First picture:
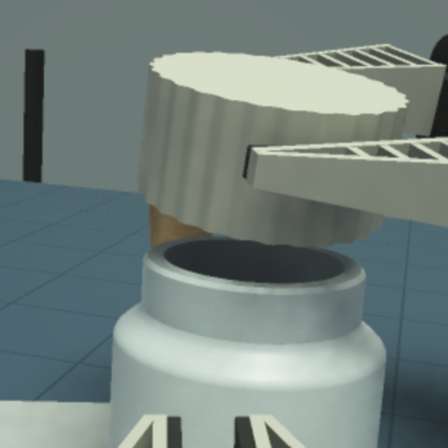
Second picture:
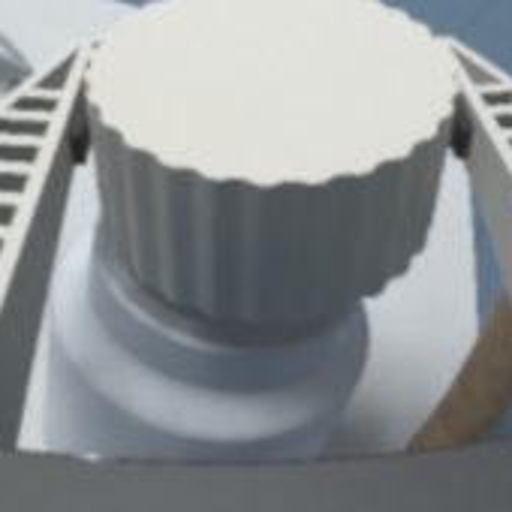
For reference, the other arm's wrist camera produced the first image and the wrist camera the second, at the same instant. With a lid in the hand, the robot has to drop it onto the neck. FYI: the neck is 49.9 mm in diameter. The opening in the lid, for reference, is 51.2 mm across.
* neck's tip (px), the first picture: (253, 259)
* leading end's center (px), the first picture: (258, 197)
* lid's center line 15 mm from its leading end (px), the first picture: (268, 133)
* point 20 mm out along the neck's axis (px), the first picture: (259, 171)
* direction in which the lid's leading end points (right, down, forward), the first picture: [-0.12, 0.93, 0.36]
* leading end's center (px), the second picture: (267, 196)
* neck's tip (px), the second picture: (233, 244)
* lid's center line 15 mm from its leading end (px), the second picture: (270, 127)
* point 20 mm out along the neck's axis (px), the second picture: (257, 161)
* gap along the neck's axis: 13.6 mm
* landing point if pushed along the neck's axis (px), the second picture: (250, 251)
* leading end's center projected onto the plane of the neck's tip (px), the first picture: (253, 255)
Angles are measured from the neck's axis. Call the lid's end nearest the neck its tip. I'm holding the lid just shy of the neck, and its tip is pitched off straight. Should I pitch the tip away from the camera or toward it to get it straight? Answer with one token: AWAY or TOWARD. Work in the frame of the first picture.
TOWARD
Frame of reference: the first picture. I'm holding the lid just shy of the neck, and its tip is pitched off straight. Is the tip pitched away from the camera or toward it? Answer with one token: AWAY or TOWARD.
AWAY
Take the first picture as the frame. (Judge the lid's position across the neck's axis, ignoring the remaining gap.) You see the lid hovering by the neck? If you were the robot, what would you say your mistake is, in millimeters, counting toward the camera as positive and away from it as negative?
-3.3 mm
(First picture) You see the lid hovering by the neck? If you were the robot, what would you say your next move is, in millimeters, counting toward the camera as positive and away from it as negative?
+3.3 mm
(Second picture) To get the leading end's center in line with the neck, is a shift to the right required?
no
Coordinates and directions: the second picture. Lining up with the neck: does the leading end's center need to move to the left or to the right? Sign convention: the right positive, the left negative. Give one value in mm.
-3.2
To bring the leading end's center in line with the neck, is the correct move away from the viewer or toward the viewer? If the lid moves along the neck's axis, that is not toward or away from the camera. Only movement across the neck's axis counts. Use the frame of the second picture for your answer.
away
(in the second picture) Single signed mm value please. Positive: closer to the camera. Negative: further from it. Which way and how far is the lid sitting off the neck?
0.7
